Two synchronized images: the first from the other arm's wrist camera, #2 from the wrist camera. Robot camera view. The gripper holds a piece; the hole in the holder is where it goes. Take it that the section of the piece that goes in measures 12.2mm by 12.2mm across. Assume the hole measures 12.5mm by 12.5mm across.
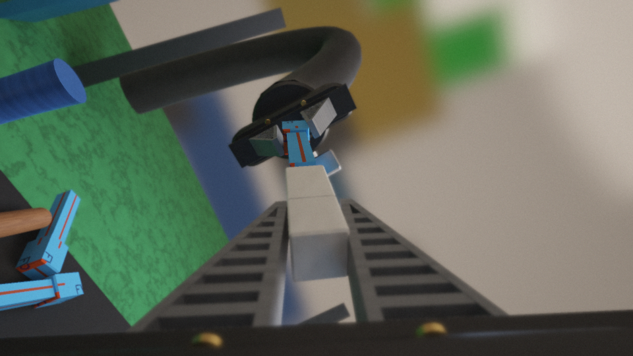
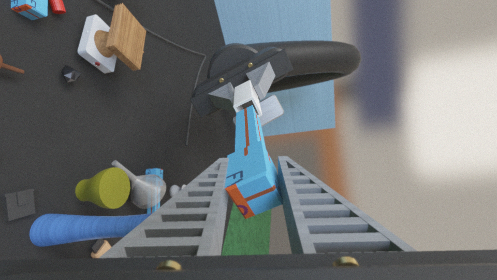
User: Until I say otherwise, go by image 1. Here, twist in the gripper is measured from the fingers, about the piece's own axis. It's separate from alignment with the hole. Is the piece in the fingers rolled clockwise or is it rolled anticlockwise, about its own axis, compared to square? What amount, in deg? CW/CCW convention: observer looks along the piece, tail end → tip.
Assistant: Anticlockwise, 24 deg
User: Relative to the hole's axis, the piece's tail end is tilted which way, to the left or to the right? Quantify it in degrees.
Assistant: 0 deg
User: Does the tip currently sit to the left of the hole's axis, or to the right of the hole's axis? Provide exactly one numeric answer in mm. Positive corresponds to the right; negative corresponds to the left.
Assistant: 0.0
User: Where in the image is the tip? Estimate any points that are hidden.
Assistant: (303, 174)
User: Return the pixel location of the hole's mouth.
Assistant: (305, 183)
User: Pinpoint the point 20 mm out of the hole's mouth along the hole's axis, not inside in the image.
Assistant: (302, 168)
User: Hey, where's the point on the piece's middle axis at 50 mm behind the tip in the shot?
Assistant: (297, 145)
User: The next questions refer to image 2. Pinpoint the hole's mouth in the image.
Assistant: (247, 110)
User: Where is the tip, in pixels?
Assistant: (248, 116)
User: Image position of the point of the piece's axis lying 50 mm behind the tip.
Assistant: (251, 151)
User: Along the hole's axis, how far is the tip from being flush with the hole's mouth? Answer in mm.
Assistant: 11.1 mm
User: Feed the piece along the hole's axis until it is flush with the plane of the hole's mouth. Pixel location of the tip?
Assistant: (247, 111)
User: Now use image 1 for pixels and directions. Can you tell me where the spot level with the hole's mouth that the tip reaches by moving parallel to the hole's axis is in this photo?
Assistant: (305, 183)
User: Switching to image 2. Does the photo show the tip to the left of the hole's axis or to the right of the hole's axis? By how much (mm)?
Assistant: 0.0 mm
